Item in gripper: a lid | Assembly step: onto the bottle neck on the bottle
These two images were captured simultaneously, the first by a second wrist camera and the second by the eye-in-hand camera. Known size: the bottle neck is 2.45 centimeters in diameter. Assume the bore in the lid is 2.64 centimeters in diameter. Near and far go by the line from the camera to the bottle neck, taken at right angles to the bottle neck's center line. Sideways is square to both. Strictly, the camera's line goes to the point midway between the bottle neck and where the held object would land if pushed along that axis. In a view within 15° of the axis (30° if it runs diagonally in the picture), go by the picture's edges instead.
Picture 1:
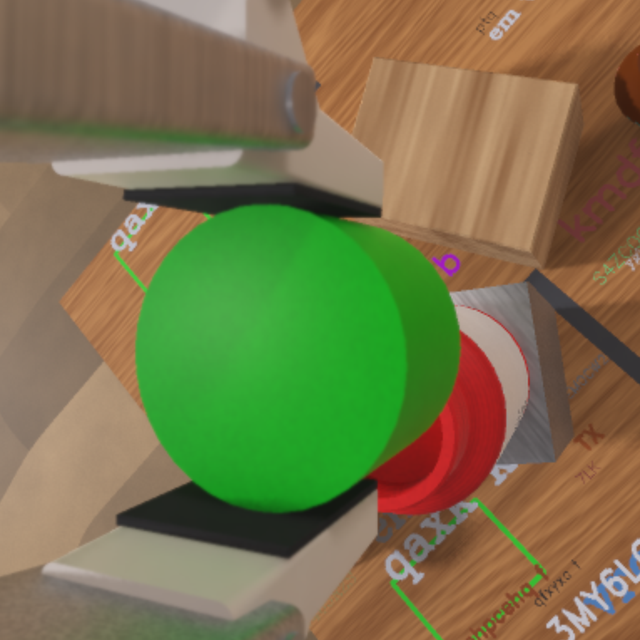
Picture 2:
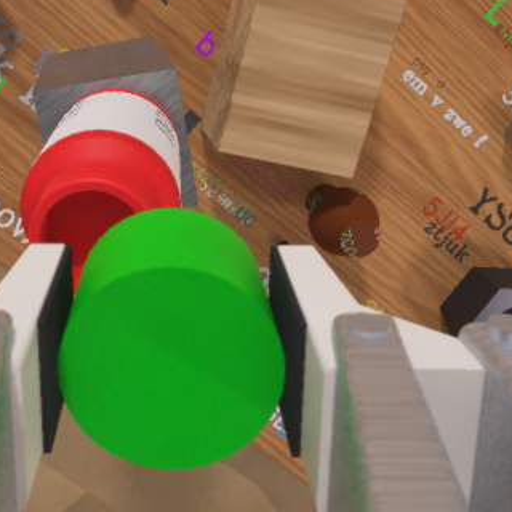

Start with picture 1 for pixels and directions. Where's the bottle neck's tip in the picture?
(375, 430)
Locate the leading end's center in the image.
(343, 340)
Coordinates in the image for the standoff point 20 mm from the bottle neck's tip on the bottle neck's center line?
(328, 461)
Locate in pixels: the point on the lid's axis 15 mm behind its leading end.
(291, 350)
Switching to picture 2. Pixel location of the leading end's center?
(170, 293)
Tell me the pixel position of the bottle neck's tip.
(92, 240)
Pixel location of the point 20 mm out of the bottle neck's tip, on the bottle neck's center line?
(78, 292)
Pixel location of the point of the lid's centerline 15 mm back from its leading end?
(170, 342)
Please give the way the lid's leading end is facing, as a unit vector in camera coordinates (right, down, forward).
[0.03, -0.23, 0.97]
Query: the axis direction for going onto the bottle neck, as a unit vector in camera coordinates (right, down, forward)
[0.04, -0.26, 0.96]
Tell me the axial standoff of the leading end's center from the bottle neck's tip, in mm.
18
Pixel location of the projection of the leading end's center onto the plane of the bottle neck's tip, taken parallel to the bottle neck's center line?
(170, 246)
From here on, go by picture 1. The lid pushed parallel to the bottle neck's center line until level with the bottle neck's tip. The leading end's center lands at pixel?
(383, 331)
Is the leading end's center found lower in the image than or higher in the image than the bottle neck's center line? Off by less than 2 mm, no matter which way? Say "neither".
higher
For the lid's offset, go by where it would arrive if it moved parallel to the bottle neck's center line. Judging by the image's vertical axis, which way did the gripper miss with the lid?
Up
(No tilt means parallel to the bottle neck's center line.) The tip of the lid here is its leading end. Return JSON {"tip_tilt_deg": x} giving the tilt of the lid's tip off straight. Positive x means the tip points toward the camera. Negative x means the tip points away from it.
{"tip_tilt_deg": 2}
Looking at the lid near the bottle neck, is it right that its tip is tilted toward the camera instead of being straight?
Yes
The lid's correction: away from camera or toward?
Away from the camera.
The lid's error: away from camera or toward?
Toward the camera.
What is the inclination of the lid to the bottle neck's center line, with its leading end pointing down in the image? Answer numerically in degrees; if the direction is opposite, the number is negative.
+1
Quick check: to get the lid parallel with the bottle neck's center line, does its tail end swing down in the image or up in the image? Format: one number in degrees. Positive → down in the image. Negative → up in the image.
+1
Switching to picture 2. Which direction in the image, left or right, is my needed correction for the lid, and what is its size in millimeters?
Left, 15 mm
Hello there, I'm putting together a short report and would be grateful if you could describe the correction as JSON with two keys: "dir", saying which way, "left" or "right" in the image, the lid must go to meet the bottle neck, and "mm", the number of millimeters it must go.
{"dir": "left", "mm": 15}
